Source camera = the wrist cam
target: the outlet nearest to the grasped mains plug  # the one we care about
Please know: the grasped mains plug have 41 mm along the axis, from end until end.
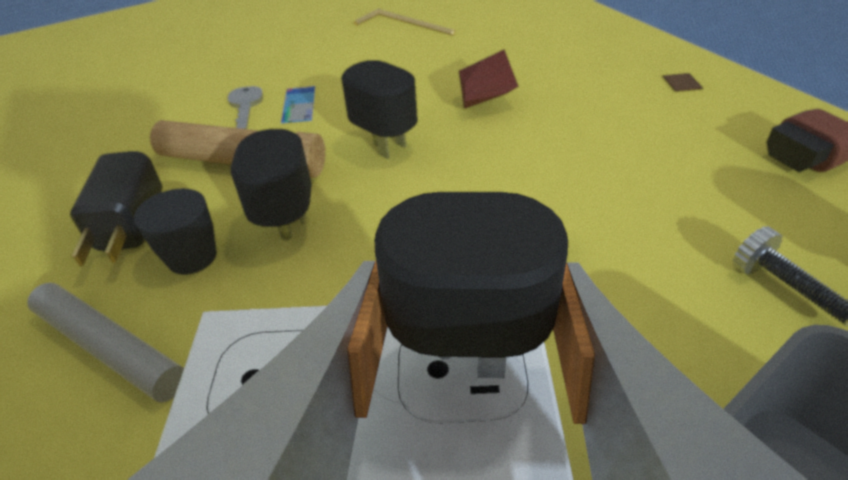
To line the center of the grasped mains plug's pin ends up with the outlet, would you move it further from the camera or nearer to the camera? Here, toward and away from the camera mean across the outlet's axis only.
Nearer
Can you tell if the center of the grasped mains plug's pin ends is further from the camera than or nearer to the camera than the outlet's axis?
Further
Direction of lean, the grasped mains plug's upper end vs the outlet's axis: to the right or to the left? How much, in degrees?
0°
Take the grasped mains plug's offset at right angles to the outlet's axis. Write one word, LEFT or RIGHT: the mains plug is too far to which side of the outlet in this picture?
RIGHT
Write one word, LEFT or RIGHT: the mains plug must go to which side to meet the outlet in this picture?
LEFT
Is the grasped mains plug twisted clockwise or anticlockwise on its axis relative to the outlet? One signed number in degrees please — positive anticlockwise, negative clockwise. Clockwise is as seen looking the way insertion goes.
-5
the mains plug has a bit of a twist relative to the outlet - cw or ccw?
cw
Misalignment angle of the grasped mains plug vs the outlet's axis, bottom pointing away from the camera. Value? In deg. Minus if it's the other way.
+1
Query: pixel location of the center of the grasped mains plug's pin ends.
x=469, y=353
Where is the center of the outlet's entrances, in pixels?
x=461, y=368
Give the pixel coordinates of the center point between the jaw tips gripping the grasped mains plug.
x=469, y=290
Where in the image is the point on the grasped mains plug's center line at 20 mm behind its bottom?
x=469, y=300
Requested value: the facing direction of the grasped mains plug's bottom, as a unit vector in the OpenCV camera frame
[0.04, 0.71, 0.70]
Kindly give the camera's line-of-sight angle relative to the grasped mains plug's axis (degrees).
35
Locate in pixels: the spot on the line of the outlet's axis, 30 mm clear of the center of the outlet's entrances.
x=460, y=286
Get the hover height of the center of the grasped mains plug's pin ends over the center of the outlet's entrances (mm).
5
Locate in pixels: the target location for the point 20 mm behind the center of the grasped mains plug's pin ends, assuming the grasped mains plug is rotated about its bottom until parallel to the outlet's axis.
x=469, y=298
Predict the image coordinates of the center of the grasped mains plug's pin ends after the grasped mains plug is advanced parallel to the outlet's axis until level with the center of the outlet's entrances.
x=469, y=364
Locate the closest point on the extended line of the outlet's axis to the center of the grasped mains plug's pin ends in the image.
x=461, y=356
